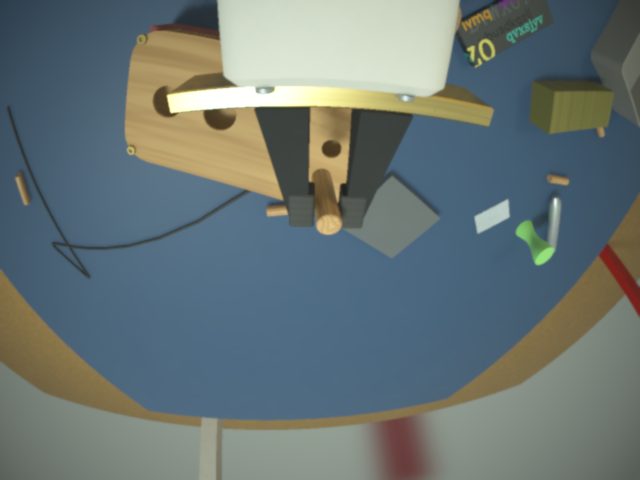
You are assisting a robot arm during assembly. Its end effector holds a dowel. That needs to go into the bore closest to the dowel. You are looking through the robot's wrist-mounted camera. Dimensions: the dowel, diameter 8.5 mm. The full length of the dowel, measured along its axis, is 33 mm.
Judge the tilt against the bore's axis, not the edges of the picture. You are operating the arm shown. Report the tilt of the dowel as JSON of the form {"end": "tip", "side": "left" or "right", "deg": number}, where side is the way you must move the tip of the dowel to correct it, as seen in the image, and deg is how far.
{"end": "tip", "side": "right", "deg": 4.2}
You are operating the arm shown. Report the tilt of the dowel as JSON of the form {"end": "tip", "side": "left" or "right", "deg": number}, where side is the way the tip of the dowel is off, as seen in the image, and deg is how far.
{"end": "tip", "side": "left", "deg": 4.2}
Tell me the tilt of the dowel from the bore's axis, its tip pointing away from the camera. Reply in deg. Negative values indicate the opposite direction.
-0.5
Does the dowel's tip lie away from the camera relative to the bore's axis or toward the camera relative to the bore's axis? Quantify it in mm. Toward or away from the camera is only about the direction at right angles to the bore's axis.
Away, 1 mm
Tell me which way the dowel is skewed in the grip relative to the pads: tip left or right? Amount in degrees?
Left, 4.2°
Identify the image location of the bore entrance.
(331, 149)
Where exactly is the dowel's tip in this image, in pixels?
(321, 176)
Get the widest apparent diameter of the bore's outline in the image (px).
20 px
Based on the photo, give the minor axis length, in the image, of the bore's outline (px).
18 px
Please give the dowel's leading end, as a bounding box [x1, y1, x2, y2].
[312, 168, 330, 184]
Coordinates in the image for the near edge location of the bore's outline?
(331, 139)
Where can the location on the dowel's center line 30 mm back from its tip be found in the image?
(328, 219)
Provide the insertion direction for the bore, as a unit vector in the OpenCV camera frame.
[0.02, -0.65, 0.76]
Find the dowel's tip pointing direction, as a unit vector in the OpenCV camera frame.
[-0.06, -0.66, 0.75]
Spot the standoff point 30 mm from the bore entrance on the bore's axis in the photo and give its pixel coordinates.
(334, 177)
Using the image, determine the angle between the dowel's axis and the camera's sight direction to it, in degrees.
29.0°
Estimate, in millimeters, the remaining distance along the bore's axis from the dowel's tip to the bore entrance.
26 mm
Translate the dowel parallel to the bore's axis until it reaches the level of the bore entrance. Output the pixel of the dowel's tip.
(321, 152)
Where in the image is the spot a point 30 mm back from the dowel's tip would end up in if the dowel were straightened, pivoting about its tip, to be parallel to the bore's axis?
(321, 219)
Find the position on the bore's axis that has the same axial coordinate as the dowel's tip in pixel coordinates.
(333, 173)
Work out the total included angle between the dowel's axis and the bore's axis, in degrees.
4.2°
